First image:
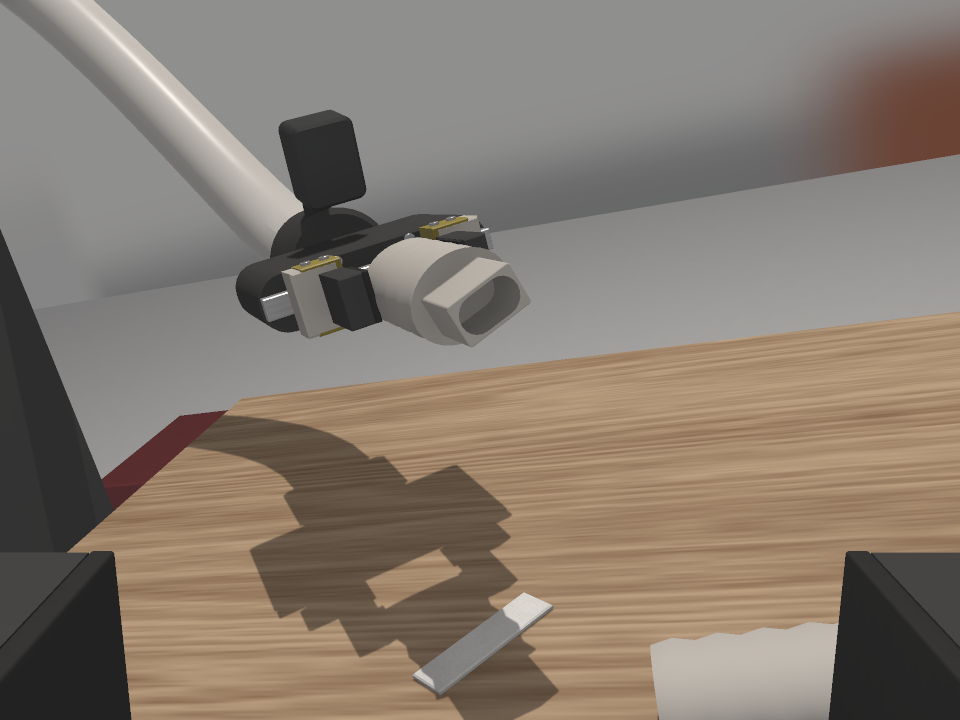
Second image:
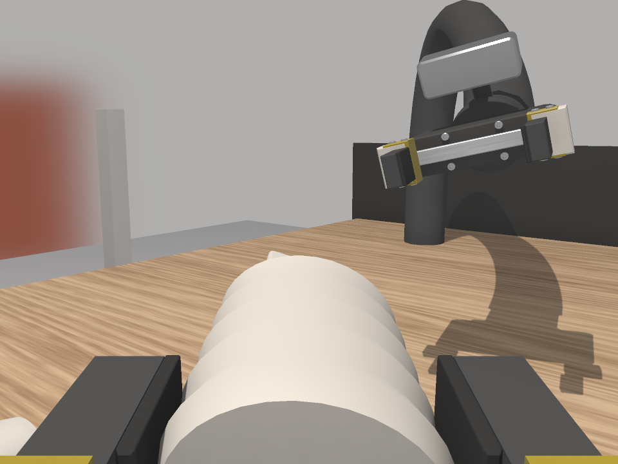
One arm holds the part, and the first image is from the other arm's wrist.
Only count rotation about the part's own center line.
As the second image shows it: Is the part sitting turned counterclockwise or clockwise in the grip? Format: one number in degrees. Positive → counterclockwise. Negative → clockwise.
-18
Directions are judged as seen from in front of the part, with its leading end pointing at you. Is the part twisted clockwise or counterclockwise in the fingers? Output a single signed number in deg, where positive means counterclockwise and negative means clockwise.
18
